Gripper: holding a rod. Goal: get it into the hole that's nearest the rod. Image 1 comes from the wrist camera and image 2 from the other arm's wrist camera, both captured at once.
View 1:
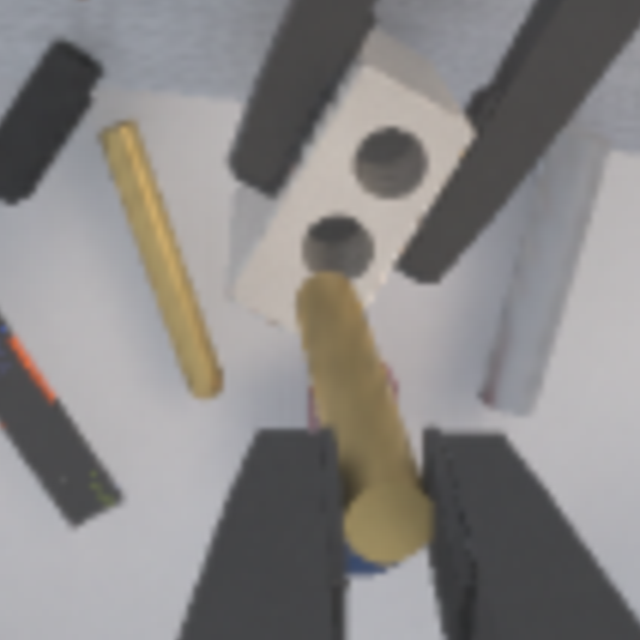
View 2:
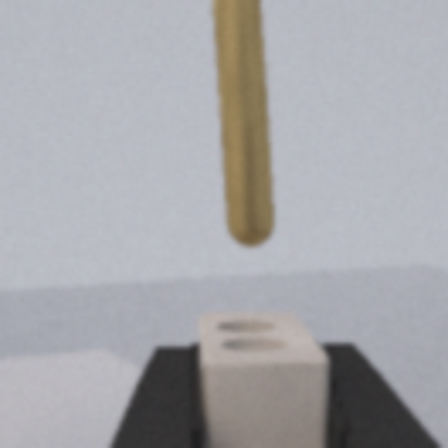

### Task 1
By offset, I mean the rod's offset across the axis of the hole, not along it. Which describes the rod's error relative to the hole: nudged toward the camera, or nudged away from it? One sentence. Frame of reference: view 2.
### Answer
It's nudged away from the camera.

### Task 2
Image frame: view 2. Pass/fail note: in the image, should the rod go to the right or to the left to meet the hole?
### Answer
To the left

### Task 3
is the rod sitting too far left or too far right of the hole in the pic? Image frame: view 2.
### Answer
too far right

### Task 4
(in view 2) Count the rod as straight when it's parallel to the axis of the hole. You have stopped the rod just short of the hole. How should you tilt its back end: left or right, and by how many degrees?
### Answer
Right, 2.7°
